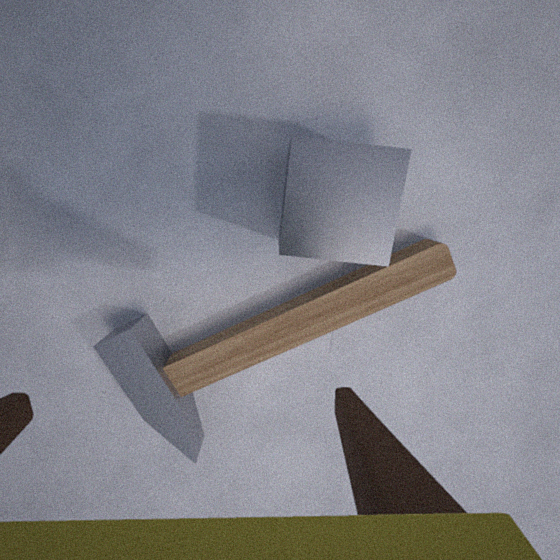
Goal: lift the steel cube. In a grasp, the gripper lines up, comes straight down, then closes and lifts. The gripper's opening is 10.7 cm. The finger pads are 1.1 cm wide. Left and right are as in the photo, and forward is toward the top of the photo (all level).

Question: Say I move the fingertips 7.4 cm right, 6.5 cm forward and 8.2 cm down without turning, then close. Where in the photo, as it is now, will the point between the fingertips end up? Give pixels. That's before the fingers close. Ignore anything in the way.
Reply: (350, 206)

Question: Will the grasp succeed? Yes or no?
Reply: Yes

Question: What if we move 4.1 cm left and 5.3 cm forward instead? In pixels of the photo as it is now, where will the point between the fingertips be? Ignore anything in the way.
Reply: (37, 254)

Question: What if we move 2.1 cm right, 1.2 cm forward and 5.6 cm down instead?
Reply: (252, 312)

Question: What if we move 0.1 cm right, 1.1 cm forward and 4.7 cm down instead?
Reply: (210, 322)

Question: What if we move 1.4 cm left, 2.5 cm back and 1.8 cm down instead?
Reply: (167, 426)

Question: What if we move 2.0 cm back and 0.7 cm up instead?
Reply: (182, 466)

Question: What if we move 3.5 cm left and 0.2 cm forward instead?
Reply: (83, 398)

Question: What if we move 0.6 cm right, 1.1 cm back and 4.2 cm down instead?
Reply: (222, 367)

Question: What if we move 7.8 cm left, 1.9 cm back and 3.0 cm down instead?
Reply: (35, 398)
